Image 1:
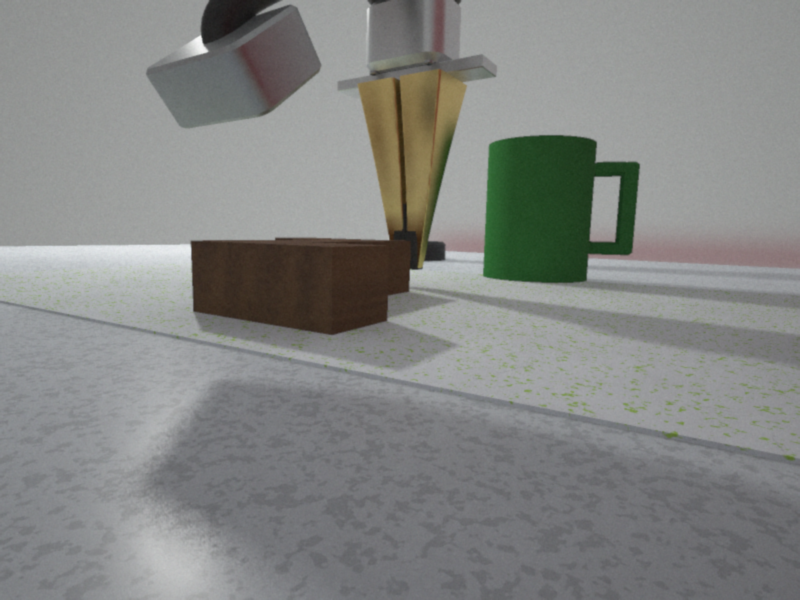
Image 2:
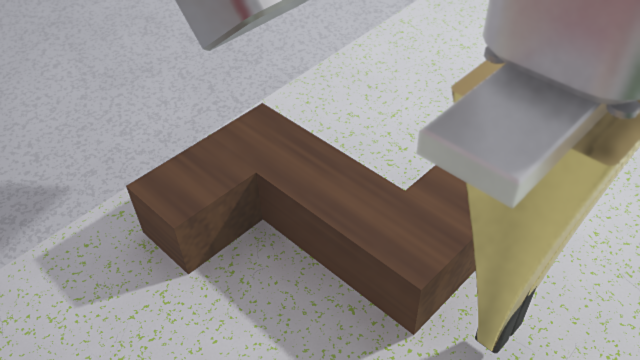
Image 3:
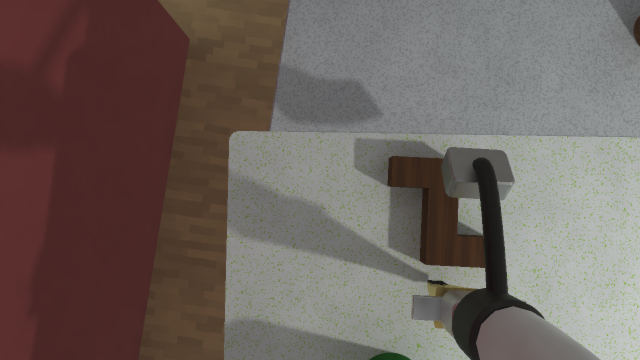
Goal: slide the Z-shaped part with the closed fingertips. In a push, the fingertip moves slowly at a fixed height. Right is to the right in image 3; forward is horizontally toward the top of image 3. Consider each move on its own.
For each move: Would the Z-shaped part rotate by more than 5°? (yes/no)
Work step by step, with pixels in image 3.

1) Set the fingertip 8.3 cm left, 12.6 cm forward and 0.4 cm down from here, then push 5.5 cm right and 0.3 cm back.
Center of mass: [439, 211]
Path: [352, 161] to [406, 163]
Looking along the push, its line passes 4.8 cm left of the center of mass.
Pushing on the left turns it clockwise.
Answer: yes

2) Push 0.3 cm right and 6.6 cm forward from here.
Center of mass: [439, 211]
Path: [435, 284] to [437, 219]
Looking along the push, its line passes 0.1 cm left of the center of mass.
That leaves almost no lever to turn it.
Answer: no

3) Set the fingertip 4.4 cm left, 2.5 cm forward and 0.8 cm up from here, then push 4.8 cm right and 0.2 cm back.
Center of mass: [439, 211]
Path: [393, 260] to [441, 263]
Looking along the push, its line passes 5.2 cm right of the center of mass.
Pushing on the right turns it counterclockwise.
Answer: yes

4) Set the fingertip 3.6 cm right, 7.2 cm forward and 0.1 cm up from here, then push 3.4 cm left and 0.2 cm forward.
Center of mass: [439, 211]
Path: [469, 213] to [436, 212]
Looking along the push, its line passes 0.1 cm left of the center of mass.
That leaves almost no lever to turn it.
Answer: no

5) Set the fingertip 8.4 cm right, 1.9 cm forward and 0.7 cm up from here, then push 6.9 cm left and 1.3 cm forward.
Center of mass: [439, 211]
Path: [520, 266] to [452, 253]
Looking along the push, its line passes 3.9 cm left of the center of mass.
Pushing on the left turns it clockwise.
Answer: yes
